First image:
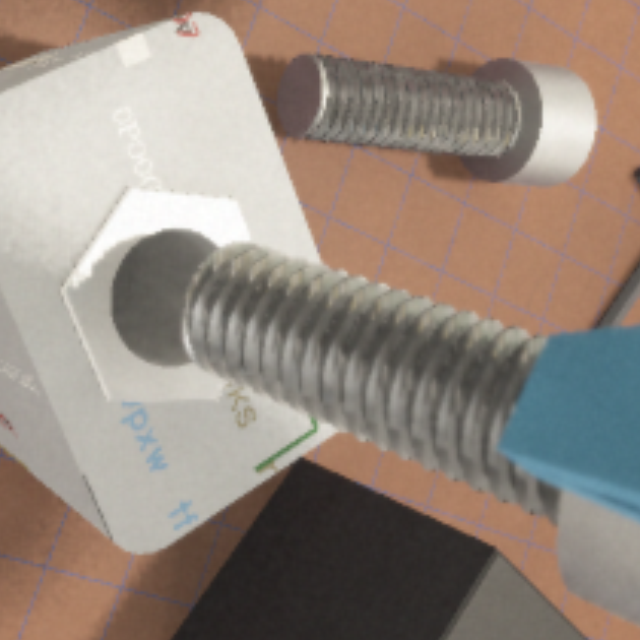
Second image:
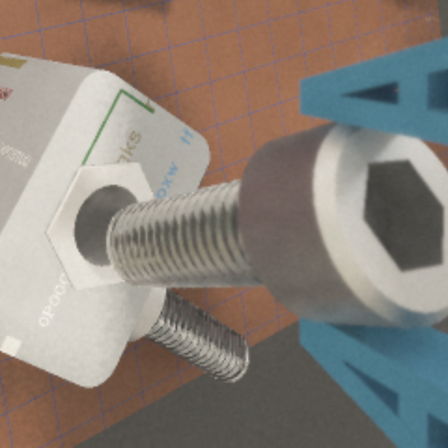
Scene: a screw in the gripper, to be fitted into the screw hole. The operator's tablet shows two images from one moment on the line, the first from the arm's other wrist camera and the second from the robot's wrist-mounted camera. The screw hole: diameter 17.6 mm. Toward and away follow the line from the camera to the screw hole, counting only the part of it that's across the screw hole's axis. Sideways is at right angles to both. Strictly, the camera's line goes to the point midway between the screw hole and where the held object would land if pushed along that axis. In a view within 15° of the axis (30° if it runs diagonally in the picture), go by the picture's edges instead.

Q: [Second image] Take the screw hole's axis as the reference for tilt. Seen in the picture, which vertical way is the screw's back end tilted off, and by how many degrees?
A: Up, 18°
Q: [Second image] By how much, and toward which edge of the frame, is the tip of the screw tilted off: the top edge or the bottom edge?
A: 18° toward the bottom edge
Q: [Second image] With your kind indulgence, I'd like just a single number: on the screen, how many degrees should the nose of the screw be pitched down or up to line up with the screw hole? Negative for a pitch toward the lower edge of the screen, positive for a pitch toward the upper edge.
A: +18°
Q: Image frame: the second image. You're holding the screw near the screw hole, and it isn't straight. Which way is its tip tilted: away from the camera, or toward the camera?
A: away
